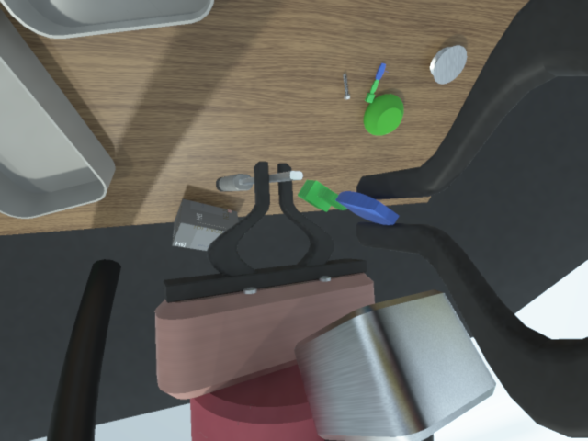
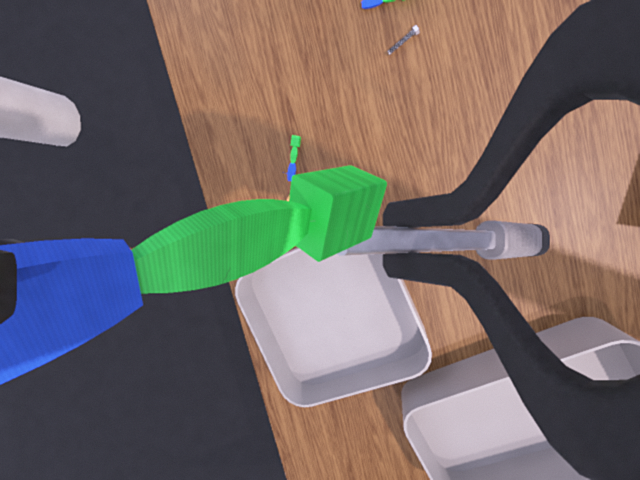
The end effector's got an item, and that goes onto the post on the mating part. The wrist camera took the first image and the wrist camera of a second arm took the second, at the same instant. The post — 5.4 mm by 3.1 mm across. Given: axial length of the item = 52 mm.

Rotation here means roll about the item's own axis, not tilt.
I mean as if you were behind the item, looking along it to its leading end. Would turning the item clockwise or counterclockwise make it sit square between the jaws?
Counterclockwise
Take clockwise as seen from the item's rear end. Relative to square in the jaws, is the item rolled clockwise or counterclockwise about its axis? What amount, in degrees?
Clockwise, 31°
